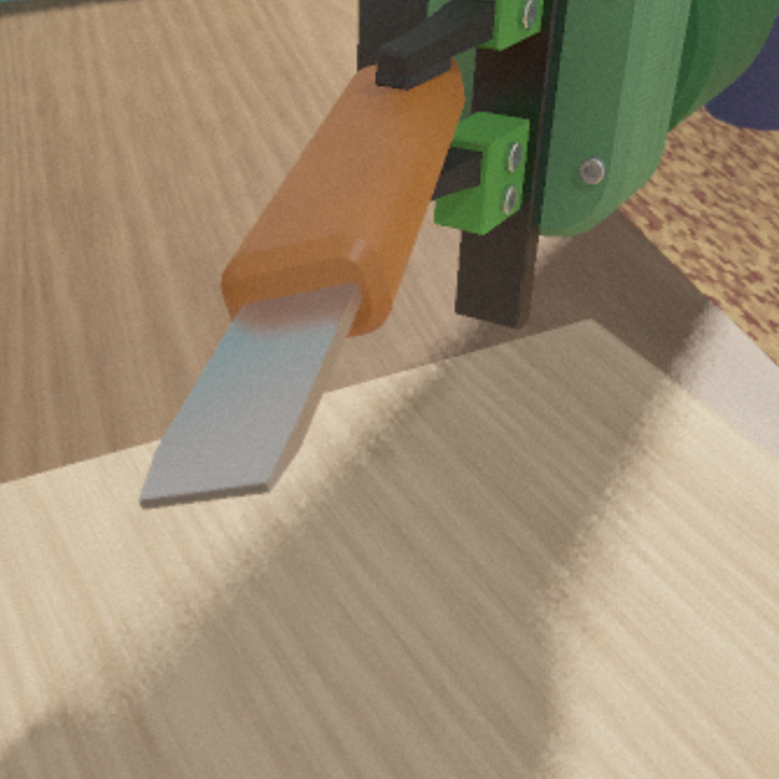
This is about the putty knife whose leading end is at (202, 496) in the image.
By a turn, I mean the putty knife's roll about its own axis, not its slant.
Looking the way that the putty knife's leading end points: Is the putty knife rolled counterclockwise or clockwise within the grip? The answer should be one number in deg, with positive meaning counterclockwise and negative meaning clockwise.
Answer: -16.8
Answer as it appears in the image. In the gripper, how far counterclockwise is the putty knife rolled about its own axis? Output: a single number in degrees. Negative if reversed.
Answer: +16.8
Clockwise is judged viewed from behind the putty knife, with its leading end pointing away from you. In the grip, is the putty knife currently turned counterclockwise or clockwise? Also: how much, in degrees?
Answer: Clockwise, 16.8°
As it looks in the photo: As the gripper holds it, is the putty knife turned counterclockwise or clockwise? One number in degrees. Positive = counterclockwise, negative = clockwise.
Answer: +16.8
